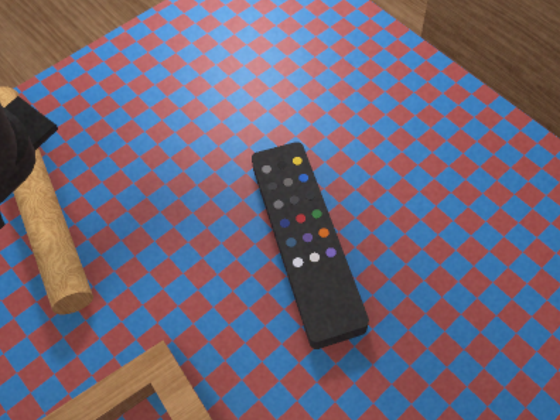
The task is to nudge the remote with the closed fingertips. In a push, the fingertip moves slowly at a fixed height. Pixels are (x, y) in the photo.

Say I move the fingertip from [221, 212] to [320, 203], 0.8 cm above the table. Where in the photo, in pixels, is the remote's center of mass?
[306, 238]

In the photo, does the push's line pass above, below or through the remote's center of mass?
Above it

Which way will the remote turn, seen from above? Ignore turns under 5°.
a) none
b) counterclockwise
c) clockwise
c
